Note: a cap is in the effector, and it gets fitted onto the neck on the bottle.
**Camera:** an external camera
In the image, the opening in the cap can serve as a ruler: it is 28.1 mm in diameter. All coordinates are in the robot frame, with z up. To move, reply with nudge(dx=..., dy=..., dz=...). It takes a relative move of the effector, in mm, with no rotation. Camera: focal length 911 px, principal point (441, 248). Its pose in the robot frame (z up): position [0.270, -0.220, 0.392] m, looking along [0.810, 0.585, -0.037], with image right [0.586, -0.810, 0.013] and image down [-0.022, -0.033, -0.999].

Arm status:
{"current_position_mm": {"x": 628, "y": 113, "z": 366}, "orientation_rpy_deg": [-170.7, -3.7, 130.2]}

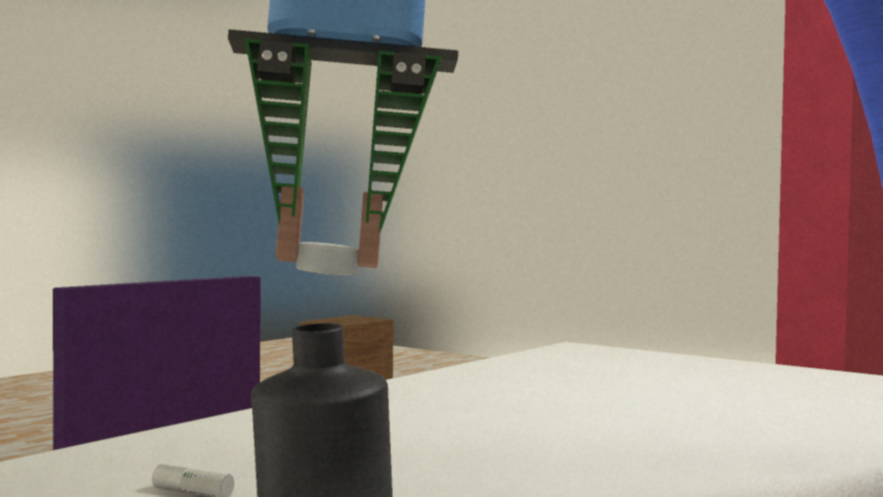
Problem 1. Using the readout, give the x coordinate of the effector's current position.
628 mm
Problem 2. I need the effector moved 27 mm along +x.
nudge(dx=27, dy=0, dz=0)
